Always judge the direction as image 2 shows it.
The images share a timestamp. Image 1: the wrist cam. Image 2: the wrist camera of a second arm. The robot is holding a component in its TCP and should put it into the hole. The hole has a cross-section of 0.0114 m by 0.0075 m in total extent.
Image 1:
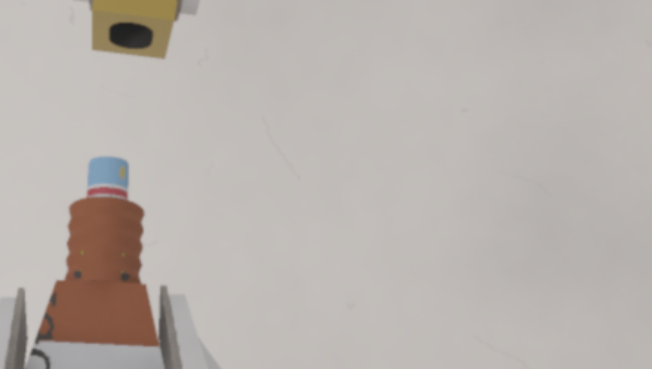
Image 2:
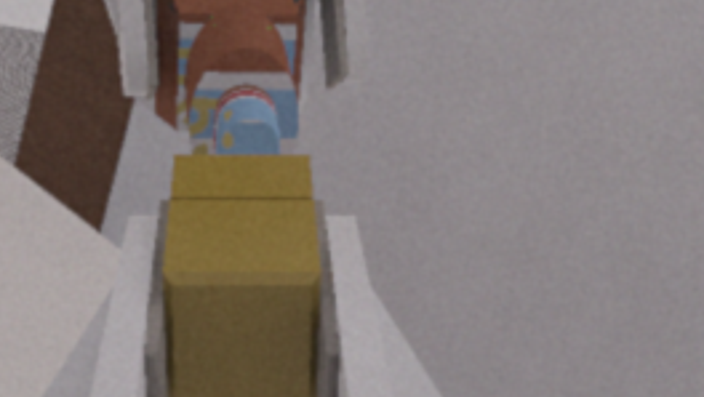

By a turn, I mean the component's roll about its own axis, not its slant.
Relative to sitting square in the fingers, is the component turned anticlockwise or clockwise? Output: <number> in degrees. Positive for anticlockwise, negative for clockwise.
-2
